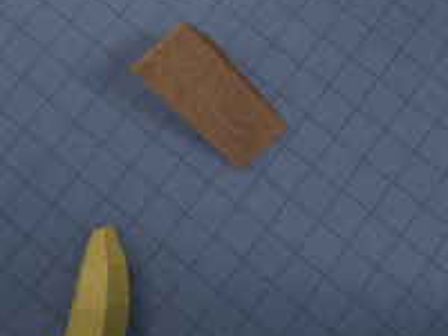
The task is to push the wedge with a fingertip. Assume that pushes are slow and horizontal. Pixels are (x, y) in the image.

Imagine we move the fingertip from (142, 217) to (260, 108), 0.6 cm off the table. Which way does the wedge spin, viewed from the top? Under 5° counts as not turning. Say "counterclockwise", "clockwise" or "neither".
counterclockwise
